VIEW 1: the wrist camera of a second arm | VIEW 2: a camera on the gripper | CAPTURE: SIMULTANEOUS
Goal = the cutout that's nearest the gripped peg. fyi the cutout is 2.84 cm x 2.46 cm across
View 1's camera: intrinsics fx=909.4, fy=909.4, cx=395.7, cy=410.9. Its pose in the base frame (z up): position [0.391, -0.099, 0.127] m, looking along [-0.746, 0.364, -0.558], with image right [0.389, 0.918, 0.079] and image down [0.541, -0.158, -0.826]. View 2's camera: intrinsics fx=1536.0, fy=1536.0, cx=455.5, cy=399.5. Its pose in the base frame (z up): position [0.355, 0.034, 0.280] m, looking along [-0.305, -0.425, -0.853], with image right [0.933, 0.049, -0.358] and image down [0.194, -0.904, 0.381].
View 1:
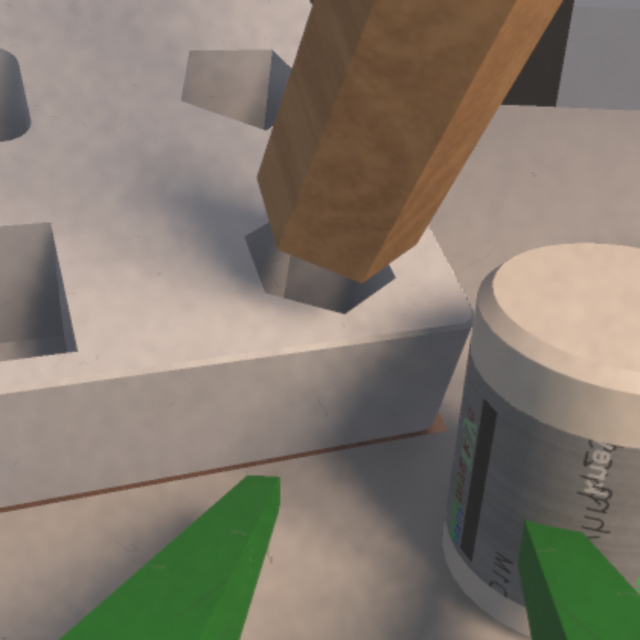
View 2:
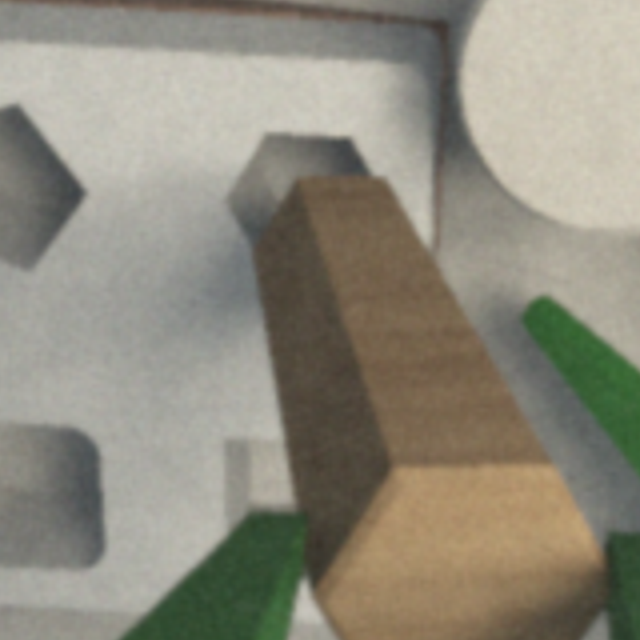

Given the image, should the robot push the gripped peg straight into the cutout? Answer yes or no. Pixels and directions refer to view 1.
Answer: No. Swing the gripped peg's back end 9° to the left and 8° further from the camera, pivoting on its tip. Shift the gripped peg 1.3 mm to the left and 7.0 mm further from the camera. Then slide it straight in.
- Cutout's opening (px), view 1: (320, 257)
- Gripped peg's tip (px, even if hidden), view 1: (336, 215)
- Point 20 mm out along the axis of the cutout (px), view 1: (337, 168)
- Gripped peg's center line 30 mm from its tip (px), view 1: (399, 76)
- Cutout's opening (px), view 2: (308, 205)
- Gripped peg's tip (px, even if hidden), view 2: (339, 250)
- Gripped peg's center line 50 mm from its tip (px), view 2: (377, 351)
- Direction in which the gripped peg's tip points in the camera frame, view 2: [-0.17, -0.35, 0.92]
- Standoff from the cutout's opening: 16.1 mm
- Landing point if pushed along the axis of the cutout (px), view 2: (349, 218)
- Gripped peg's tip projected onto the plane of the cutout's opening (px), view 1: (322, 285)

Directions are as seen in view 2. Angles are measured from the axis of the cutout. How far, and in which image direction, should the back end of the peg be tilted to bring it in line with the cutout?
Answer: 9° to the left
